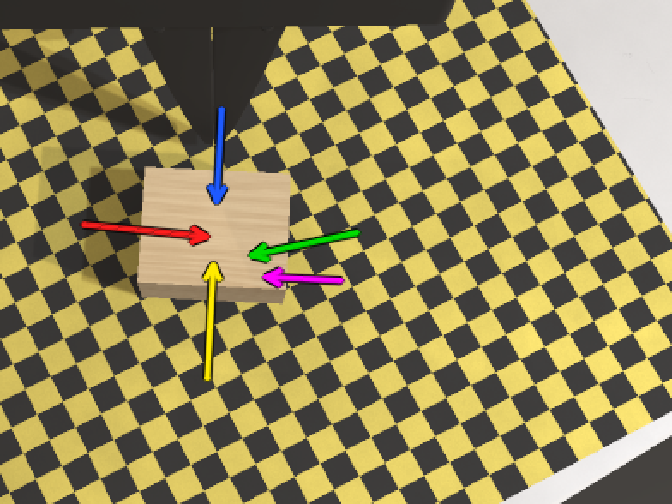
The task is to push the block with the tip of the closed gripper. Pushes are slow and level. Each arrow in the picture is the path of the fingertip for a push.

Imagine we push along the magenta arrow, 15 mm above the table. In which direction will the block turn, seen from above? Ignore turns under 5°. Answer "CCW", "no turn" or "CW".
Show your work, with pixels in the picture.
The push goes from (340, 280) to (266, 276).
In the picture, it goes mostly left.
The center of mass is at (214, 236).
The push's line passes below the center of mass.
Pushing left, below the center of mass, turns it clockwise.
Answer: CW
